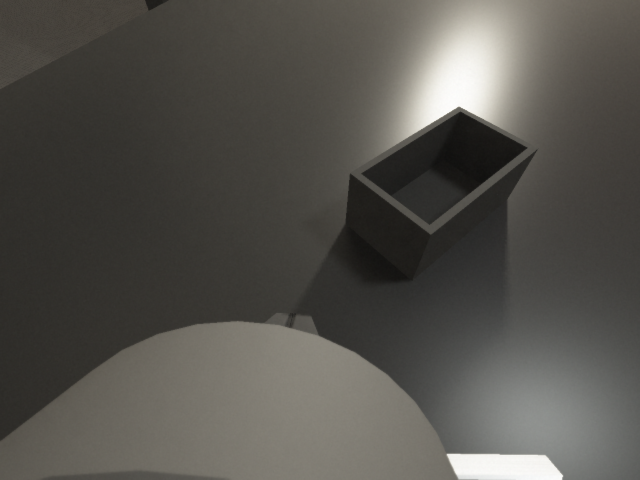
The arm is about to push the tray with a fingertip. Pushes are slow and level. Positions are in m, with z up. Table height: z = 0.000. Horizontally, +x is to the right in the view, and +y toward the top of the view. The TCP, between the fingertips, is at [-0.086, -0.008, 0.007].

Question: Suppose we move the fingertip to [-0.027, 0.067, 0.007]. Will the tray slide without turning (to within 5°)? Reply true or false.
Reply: false
